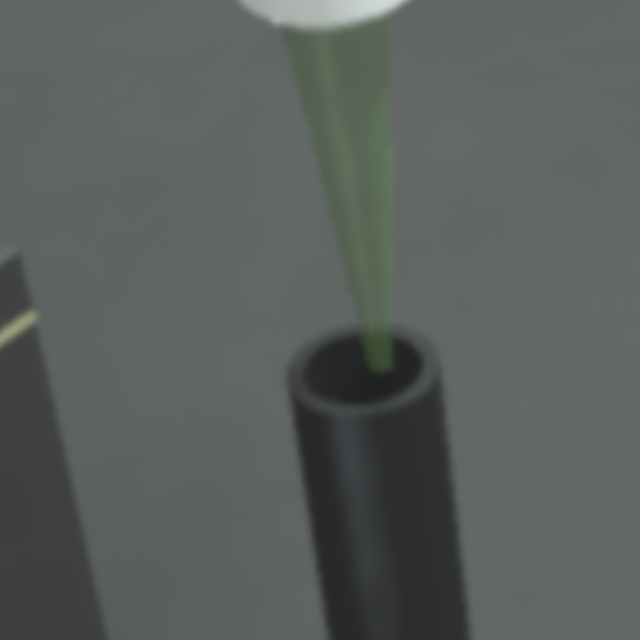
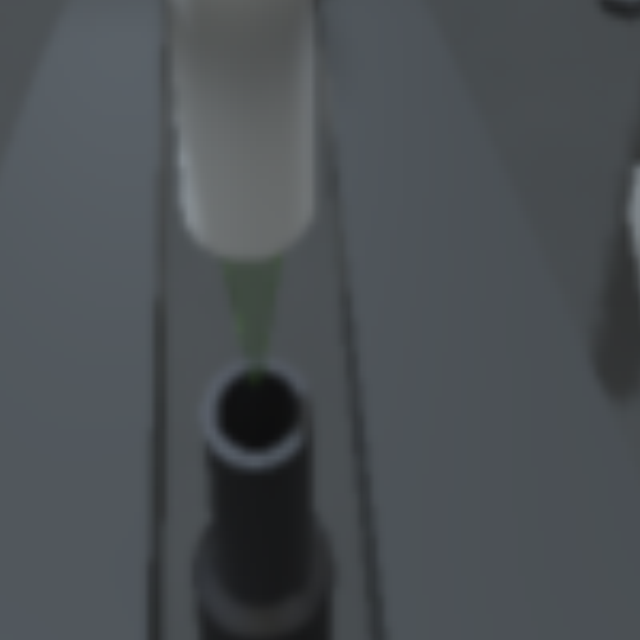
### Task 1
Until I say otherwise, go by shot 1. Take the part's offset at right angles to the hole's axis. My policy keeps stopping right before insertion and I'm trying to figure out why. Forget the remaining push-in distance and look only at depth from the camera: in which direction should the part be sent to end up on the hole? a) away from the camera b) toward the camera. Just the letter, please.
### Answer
a

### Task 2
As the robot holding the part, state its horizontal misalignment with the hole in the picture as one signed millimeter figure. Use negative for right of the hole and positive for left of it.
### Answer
-1.4 mm
